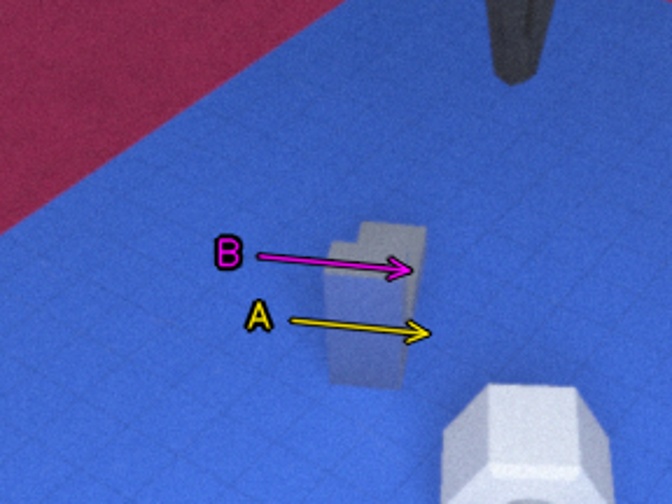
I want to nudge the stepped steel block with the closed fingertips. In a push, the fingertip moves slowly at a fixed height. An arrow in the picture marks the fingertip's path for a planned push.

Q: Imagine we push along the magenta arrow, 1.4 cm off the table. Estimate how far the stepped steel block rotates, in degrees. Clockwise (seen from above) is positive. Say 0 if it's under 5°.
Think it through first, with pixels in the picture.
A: The push goes from (259, 256) to (408, 270).
In the picture, it goes mostly right.
The center of mass is at (375, 302). Projected to the push's height, it's at (376, 310).
The push's line passes above the center of mass.
Pushing right, above the center of mass, turns it clockwise.
Answer: 35
